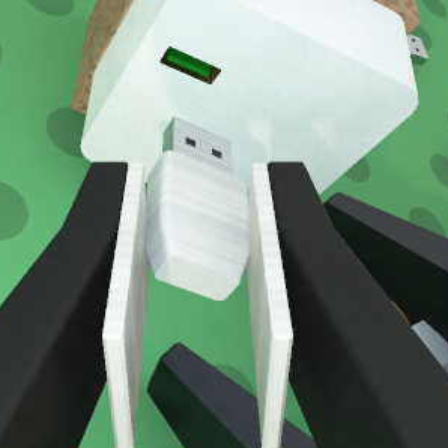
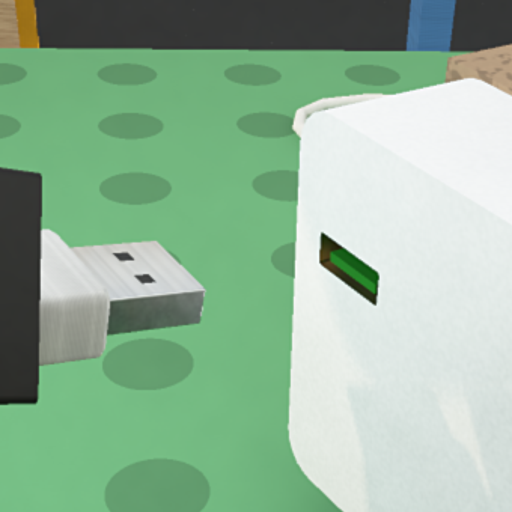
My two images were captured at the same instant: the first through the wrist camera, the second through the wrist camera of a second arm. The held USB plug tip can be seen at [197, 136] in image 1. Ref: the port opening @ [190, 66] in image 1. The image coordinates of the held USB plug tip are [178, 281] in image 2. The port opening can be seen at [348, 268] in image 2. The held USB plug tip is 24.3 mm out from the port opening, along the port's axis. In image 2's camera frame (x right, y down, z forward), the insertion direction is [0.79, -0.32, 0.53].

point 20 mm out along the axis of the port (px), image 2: [212, 311]

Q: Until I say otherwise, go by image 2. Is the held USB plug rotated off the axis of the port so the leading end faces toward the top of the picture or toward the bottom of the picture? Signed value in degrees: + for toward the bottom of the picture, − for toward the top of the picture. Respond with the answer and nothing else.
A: +9

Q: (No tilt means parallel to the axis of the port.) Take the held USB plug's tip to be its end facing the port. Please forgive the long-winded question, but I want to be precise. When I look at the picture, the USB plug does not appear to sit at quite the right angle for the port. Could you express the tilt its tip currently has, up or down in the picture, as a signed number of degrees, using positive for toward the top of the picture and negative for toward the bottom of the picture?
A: -9°
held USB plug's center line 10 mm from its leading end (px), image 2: [95, 289]
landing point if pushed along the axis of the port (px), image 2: [350, 230]
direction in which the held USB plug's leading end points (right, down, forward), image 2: [0.79, -0.16, 0.60]
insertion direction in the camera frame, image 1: [0.04, -0.83, 0.56]
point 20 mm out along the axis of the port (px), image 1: [185, 137]

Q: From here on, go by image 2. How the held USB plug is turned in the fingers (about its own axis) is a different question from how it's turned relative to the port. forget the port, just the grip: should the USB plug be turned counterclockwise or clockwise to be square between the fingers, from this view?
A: counterclockwise

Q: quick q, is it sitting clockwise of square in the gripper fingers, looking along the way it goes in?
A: yes
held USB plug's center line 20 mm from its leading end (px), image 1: [197, 212]

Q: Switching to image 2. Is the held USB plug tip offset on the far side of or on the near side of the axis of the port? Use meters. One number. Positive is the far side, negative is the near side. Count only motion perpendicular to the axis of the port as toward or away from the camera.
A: -0.0031

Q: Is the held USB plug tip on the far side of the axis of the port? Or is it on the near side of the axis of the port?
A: near side

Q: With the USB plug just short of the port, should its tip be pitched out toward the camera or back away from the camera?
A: Out toward the camera

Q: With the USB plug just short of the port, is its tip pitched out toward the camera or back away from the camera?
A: Back away from the camera
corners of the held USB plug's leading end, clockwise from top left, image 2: [156, 239], [207, 288], [201, 324], [152, 274]
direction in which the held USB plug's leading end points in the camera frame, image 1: [0.00, -0.72, 0.69]
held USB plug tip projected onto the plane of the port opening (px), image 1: [202, 48]
